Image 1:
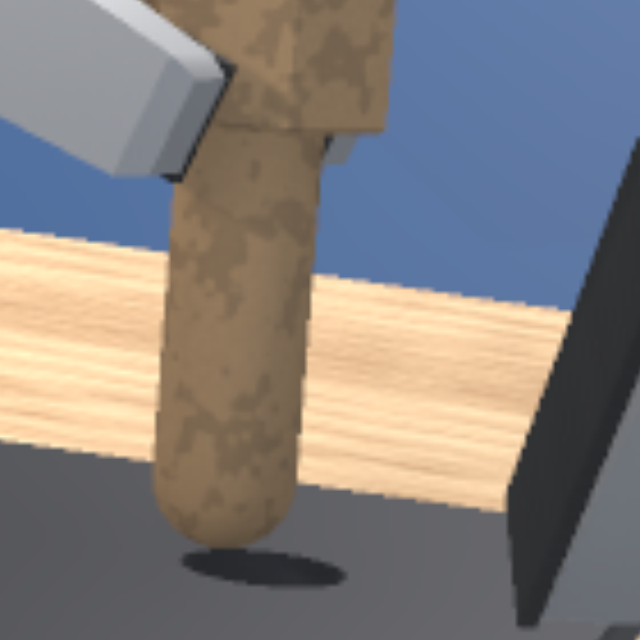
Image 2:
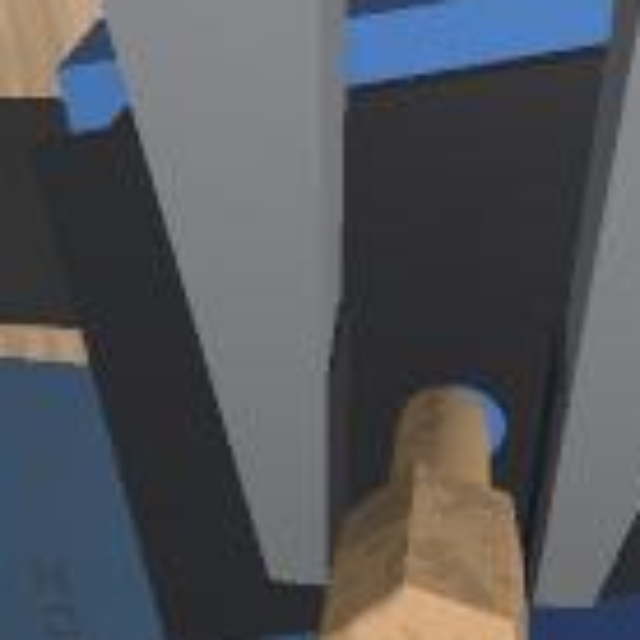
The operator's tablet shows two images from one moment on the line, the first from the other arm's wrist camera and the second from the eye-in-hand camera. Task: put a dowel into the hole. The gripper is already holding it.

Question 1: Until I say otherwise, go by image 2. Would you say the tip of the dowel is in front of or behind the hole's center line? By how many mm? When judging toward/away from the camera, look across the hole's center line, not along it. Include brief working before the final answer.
Image 2: tip at (444, 413), hole at (454, 432)
Image 1: tip at (218, 546), hole at (263, 567)
Let g be the gap along the axis, d the offset away from image 2's camera, and s the offset to the right in image 2
s ≈ -1.3 mm
In image 2 it looks -2.1 mm out along the axis: 0.44 g + 0.9 d + 0.01 s = -2.1
In image 1 it looks 1.2 mm out along the axis: 0.98 g - 0.1 d + 0.18 s = 1.2
Solving: g = 1.2 mm, d = -2.9 mm
So: in front, 2.9 mm

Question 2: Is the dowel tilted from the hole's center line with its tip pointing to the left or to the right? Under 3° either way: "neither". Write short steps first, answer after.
Tip at (444, 413)
30 mm back along its center line: (434, 548)
If it were straight, that would be at (433, 548)
The difference has a component of 0.7 px to the right
At about 10.57 px/mm, that's 0.7 / 10.57 = 0.1 mm
Its tail end leans asin(0.1 / 30) = 0° that way
So: neither
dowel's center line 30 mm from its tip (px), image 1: (251, 118)
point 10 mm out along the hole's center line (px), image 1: (274, 426)
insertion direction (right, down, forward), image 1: [-0.06, 0.99, 0.09]
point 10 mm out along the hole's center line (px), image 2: (451, 473)
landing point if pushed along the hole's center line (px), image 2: (445, 408)
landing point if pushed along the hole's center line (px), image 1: (217, 562)

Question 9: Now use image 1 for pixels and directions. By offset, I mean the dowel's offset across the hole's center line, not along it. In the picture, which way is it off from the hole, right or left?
left

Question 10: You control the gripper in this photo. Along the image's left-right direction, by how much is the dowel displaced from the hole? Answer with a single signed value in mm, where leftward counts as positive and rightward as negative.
+3.2 mm
